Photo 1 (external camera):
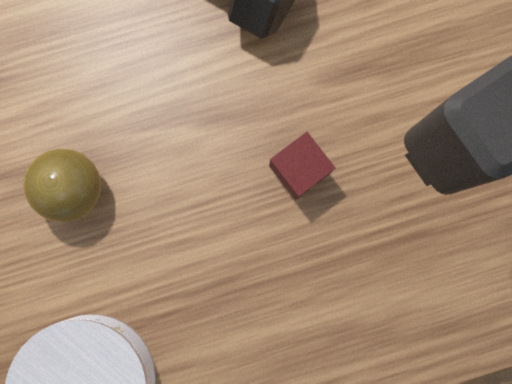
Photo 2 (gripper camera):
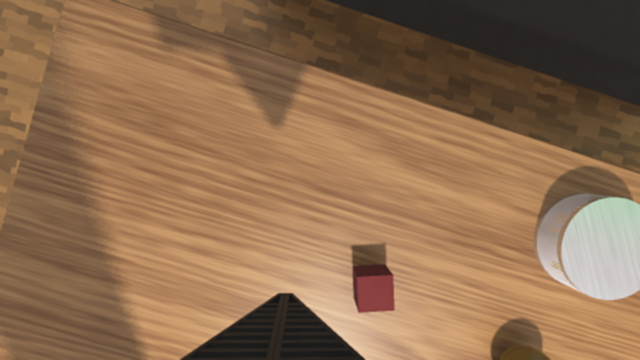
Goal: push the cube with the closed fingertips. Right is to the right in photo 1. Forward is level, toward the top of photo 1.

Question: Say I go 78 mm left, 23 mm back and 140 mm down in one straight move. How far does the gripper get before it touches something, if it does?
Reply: About 128 mm
